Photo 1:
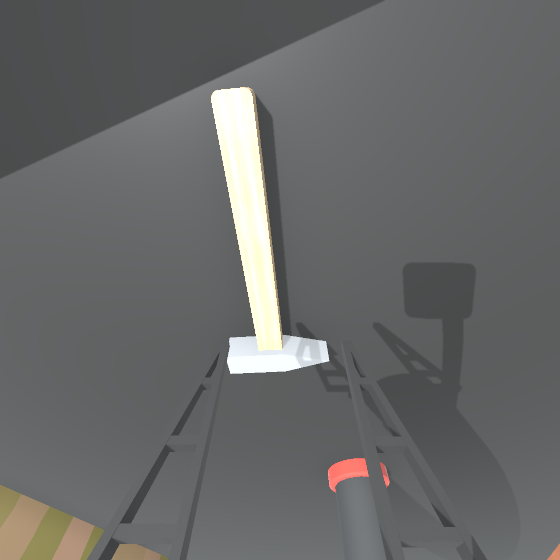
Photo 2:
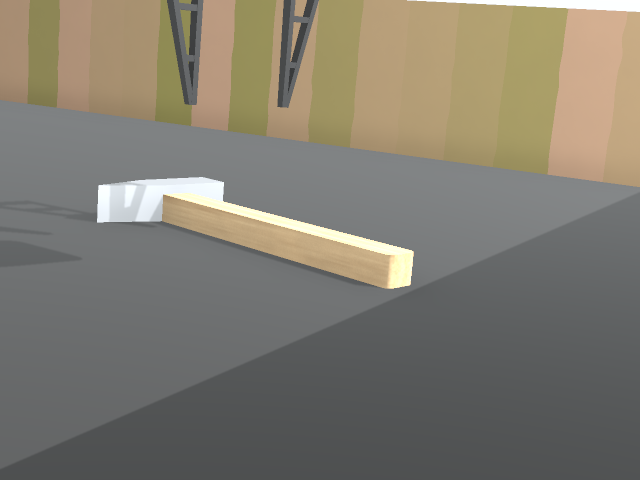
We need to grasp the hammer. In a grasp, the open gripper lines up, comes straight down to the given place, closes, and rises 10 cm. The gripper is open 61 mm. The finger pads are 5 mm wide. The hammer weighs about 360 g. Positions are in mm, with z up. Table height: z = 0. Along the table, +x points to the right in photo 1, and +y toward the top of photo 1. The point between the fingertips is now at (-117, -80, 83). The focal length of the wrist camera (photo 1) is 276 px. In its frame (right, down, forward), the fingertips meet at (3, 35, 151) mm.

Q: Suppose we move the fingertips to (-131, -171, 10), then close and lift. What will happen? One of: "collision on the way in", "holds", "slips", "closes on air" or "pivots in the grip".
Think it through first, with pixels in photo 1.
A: Open fingertips: (237, 351) and (301, 351)
Their height above the table: 10 mm
Way in: a finger hits the hammer at (231, 361).
Answer: collision on the way in
